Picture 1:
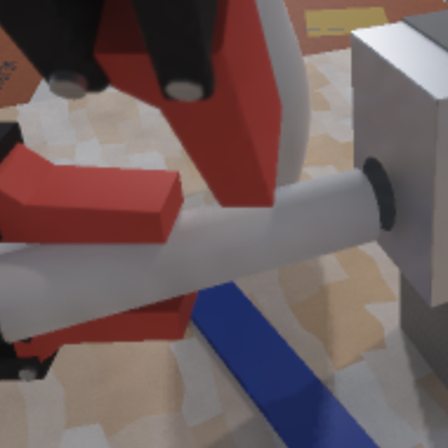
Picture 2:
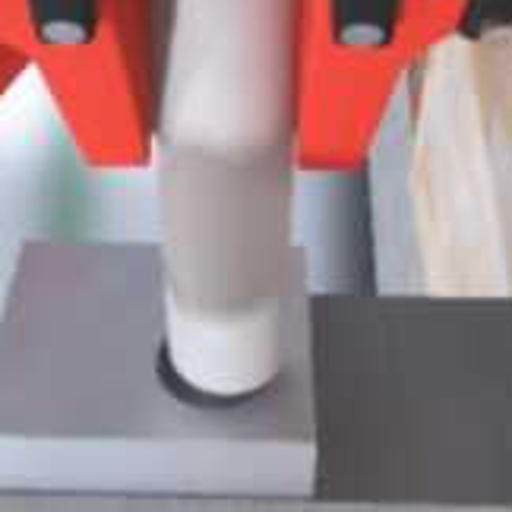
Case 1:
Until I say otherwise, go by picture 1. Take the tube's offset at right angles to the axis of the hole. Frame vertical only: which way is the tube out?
Toward the bottom
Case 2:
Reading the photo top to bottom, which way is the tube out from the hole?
Toward the bottom
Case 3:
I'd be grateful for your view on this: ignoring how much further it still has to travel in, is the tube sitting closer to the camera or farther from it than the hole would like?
farther
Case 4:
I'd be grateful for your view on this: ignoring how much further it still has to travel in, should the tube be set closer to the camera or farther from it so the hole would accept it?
closer
